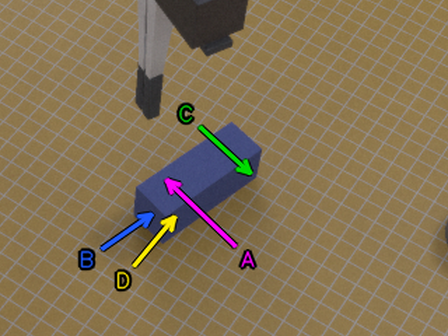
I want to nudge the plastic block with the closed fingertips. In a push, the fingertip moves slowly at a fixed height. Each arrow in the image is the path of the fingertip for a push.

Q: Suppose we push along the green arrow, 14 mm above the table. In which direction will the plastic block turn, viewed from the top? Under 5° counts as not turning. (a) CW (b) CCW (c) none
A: a
